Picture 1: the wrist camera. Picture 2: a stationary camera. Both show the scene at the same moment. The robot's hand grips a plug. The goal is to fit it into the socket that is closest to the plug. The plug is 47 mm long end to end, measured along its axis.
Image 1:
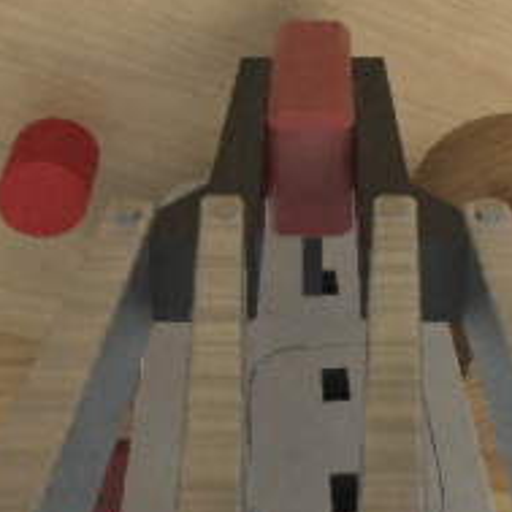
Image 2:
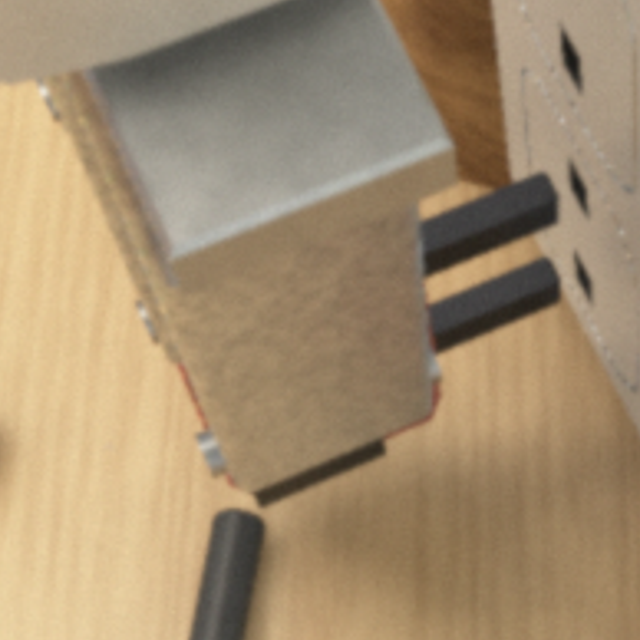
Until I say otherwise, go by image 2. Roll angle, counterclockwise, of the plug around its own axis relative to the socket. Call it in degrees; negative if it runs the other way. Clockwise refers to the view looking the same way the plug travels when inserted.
-4
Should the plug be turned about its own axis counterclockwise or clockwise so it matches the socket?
Counterclockwise
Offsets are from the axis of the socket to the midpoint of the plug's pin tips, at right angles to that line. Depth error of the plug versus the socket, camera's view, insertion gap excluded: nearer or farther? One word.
nearer
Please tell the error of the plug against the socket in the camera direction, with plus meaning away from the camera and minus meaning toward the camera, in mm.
-7 mm
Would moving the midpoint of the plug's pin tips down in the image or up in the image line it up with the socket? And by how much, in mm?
1 mm down
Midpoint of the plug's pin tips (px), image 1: x=312, y=250
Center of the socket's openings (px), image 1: x=321, y=246
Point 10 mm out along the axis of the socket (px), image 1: x=321, y=210
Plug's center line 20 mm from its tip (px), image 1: x=312, y=173
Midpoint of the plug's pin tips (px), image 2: x=555, y=238
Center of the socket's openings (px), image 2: x=581, y=235
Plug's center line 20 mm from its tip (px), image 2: x=402, y=302
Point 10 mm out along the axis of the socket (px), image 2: x=507, y=266
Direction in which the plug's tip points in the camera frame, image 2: [0.89, -0.40, 0.20]
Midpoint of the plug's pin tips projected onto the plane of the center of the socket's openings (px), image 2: x=588, y=224
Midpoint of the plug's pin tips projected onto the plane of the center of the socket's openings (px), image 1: x=312, y=266
